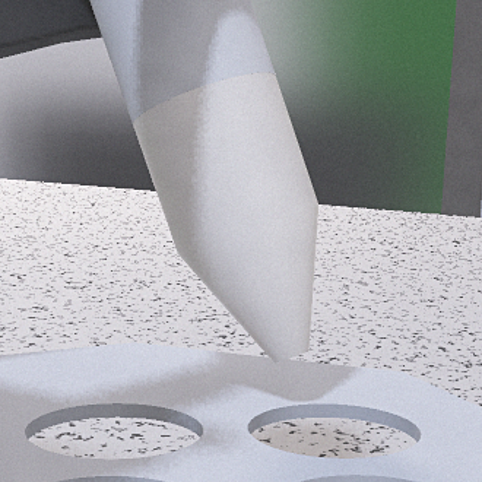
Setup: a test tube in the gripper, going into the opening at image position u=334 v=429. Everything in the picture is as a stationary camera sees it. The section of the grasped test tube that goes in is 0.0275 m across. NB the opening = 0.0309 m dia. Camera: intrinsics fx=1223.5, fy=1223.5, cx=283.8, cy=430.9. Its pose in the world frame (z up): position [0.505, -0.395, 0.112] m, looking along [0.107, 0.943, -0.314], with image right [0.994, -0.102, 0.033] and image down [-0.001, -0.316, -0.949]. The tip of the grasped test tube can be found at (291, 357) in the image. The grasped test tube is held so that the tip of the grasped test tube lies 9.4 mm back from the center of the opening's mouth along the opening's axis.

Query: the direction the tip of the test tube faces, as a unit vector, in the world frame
[0.33, -0.25, -0.91]

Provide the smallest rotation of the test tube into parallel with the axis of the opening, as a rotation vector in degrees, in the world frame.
[15, 19, 0]

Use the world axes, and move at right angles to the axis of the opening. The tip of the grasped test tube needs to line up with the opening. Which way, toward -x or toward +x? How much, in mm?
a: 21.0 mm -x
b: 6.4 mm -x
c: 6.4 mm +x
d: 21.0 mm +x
c

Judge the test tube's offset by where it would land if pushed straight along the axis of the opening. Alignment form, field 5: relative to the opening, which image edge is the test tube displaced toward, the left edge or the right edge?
Left edge

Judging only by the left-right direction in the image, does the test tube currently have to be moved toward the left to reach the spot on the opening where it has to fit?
No

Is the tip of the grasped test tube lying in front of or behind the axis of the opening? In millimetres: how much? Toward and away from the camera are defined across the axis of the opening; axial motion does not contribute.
13.4 mm behind

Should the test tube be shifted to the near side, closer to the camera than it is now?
Yes

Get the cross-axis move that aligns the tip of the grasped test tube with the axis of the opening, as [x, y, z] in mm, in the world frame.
[6.4, -14.4, 0.0]

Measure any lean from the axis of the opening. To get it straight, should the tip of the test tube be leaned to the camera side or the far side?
Lean it 13° to the far side.

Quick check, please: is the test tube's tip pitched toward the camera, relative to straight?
Yes

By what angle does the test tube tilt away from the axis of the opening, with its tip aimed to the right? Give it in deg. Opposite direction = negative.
21
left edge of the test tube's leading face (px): (274, 362)
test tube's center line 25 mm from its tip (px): (247, 228)
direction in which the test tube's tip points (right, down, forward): [0.32, 0.94, 0.09]
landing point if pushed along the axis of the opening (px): (289, 405)
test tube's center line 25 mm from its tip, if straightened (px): (296, 222)
